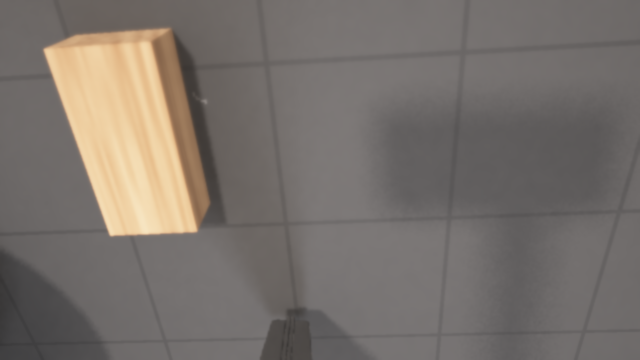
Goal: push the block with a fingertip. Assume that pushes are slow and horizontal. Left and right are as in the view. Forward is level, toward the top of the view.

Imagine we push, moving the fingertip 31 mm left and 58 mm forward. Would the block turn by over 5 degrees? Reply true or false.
false

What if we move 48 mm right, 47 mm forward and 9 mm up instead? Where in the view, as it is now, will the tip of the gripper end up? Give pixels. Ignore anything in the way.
(497, 221)
